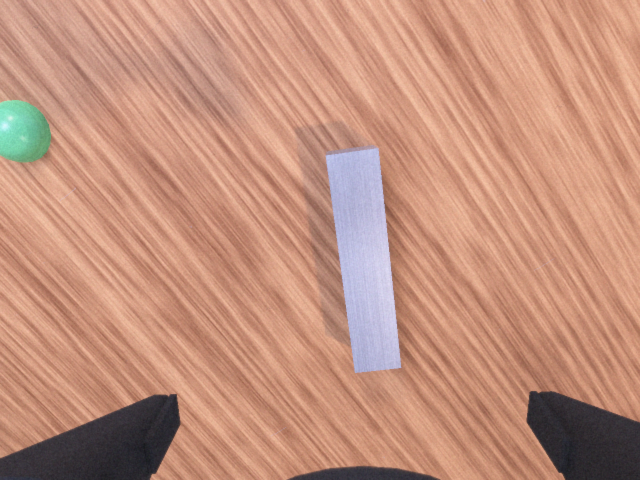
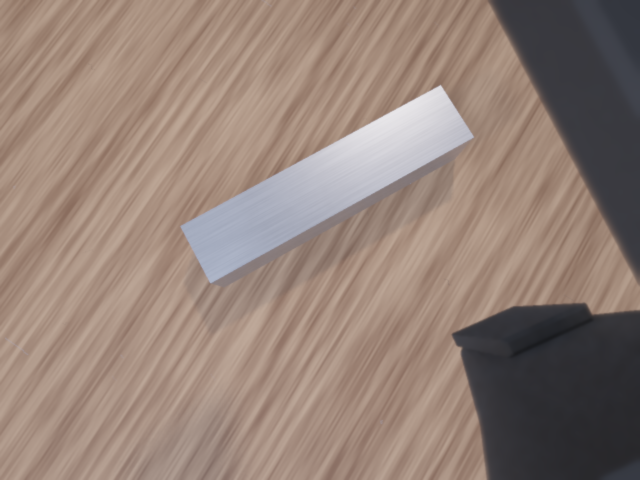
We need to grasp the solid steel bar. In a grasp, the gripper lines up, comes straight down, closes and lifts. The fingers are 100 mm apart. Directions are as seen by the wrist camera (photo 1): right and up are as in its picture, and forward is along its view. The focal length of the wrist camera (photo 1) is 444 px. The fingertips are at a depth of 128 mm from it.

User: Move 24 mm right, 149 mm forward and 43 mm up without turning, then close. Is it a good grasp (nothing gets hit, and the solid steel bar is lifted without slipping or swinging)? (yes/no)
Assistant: yes

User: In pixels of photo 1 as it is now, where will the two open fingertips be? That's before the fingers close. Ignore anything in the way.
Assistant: (293, 249) and (454, 246)

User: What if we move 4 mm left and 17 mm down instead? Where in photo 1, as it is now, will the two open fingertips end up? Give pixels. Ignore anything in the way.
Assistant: (165, 468) and (513, 467)

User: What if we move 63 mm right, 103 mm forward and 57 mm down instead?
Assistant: (361, 443) and (555, 442)
